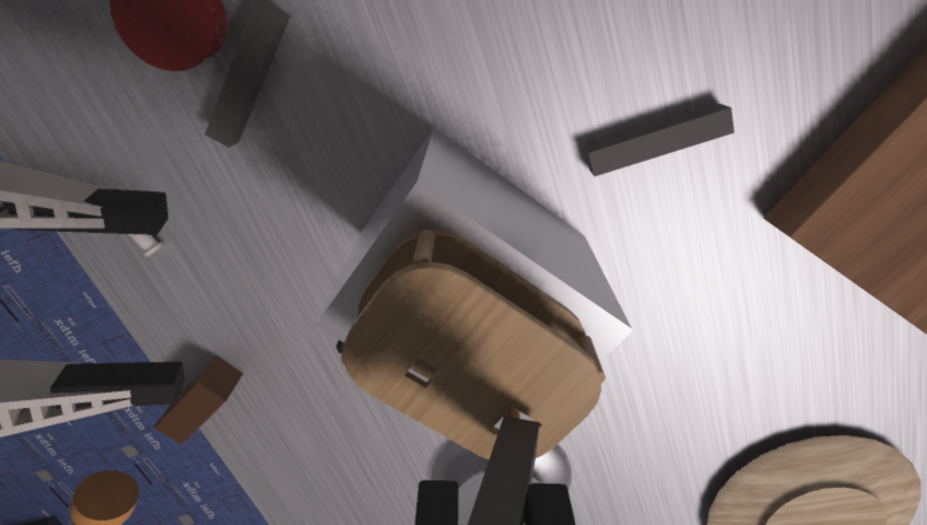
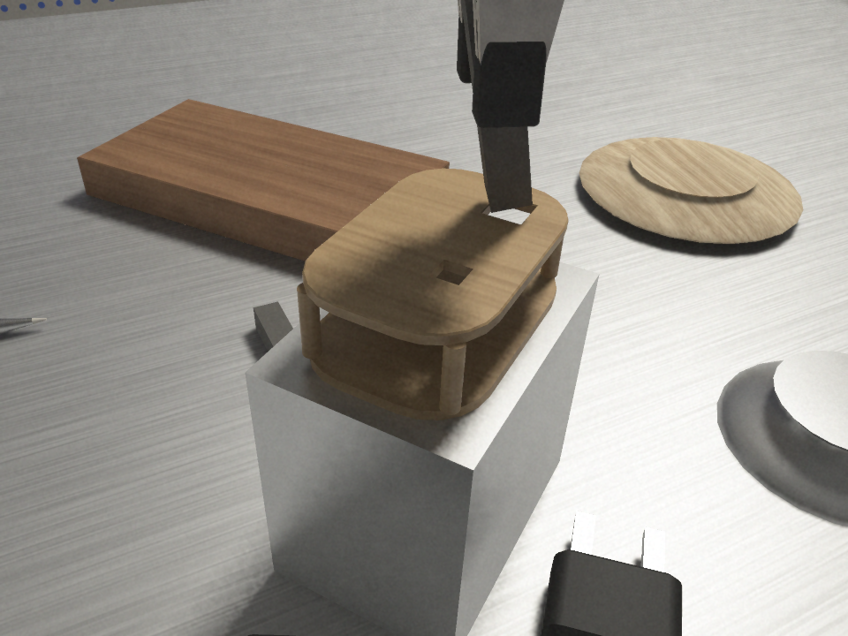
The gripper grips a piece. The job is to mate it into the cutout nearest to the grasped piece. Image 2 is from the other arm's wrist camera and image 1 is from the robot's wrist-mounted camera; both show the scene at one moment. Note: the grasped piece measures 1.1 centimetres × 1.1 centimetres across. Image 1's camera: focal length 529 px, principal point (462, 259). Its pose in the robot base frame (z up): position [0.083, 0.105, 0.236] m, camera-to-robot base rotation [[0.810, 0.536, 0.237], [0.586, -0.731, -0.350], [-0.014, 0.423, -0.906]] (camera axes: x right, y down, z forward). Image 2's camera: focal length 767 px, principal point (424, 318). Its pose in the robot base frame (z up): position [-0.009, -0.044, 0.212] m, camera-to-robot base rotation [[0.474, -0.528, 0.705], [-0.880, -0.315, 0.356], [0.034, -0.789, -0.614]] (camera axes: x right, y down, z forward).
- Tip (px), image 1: (520, 435)
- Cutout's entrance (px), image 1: (515, 427)
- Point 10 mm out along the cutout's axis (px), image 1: (518, 452)
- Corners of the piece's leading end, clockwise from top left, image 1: (503, 415), (539, 422), (536, 454), (500, 448)
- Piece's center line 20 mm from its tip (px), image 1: (510, 474)
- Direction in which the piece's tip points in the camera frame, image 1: [0.23, -0.20, 0.95]
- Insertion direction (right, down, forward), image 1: [0.01, -0.42, 0.91]
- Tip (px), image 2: (508, 194)
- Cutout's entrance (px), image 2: (509, 208)
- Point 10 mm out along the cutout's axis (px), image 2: (513, 175)
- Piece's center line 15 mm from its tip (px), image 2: (504, 151)
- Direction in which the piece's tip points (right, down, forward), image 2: [0.16, 0.60, 0.78]
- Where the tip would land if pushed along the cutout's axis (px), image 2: (506, 207)
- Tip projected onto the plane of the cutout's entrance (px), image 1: (518, 426)

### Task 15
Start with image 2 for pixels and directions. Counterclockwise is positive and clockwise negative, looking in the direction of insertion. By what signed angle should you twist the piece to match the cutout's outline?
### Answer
-33.8°

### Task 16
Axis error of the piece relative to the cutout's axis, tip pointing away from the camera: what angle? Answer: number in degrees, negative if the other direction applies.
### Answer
+16.0

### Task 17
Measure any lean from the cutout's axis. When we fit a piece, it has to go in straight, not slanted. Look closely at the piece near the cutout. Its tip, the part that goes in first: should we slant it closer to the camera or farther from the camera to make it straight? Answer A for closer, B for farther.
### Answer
A

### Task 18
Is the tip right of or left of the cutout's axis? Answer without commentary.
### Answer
Left

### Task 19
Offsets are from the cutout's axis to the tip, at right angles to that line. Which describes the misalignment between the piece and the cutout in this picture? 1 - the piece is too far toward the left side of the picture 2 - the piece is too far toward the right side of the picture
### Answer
1

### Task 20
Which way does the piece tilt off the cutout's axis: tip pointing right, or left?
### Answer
Right

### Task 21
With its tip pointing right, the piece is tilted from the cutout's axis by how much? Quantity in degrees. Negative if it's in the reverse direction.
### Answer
+8.7

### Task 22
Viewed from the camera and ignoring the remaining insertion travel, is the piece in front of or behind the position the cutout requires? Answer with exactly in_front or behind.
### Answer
behind

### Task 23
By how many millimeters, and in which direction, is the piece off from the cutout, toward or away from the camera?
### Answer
0.8 mm away from the camera

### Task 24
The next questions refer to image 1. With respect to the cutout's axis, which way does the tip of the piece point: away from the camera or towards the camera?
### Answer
Away

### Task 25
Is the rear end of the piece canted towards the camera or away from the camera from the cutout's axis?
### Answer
Towards

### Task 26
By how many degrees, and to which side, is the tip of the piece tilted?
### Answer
11.0° to the right
